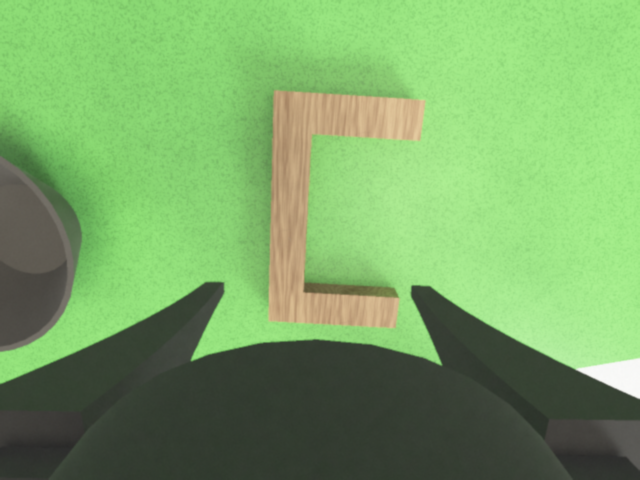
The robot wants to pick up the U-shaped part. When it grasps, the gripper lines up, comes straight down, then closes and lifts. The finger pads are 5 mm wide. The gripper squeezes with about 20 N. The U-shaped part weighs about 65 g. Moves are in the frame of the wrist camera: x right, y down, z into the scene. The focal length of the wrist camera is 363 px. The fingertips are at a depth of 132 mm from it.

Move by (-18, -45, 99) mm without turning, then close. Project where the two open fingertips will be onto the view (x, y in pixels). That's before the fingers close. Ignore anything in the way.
(237, 195) and (344, 197)

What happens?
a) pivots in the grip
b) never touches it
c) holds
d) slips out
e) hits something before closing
c
